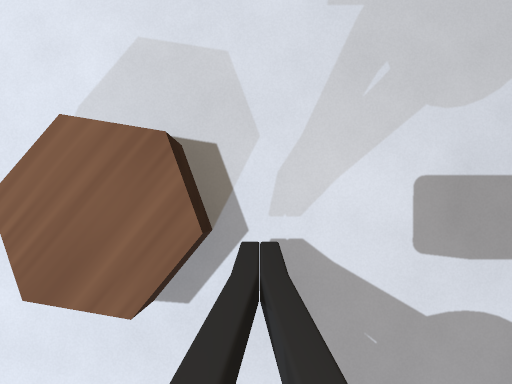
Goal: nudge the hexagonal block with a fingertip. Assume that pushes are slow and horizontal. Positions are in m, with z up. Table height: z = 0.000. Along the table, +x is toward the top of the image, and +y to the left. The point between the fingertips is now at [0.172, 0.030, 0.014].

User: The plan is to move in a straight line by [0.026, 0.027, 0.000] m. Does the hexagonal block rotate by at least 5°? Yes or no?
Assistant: Yes

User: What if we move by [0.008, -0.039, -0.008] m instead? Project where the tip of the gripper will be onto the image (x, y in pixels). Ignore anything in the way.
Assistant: [377, 229]

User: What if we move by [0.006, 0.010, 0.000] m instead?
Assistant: [226, 236]
